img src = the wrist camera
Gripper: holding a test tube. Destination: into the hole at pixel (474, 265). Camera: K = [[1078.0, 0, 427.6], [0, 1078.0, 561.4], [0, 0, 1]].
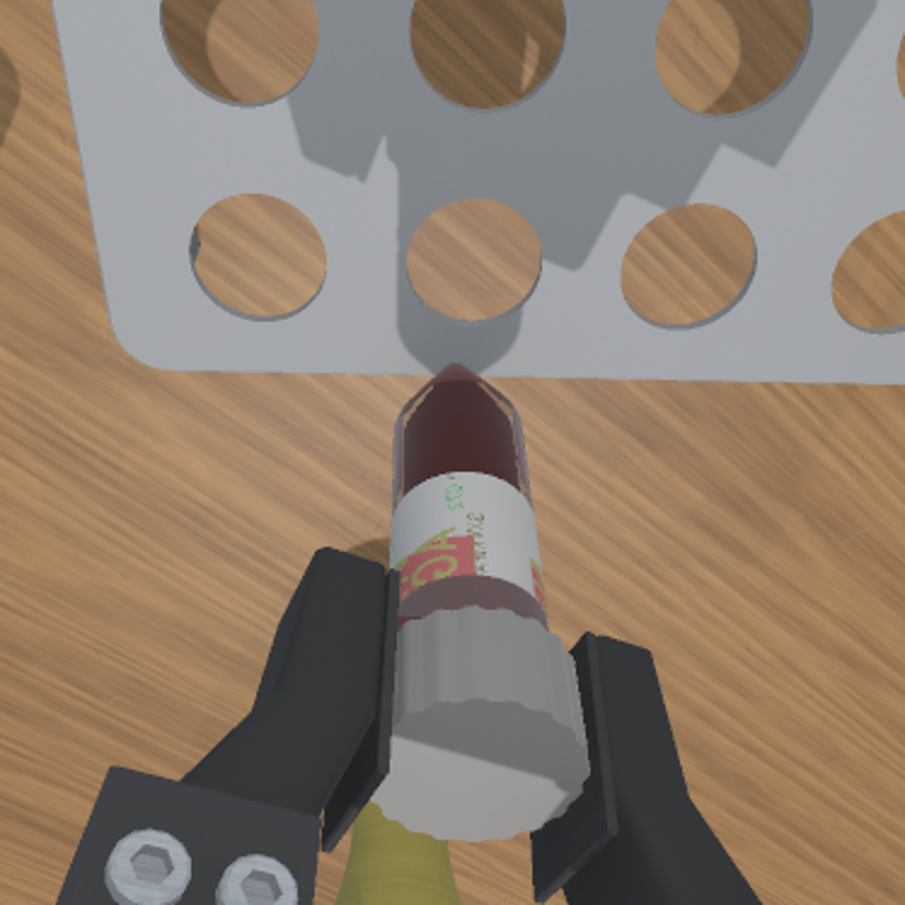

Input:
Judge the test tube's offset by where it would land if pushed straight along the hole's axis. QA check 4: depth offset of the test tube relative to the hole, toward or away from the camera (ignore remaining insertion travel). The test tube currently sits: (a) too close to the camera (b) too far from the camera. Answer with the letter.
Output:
b

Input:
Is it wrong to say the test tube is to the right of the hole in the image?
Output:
Yes

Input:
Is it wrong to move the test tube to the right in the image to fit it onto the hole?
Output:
No
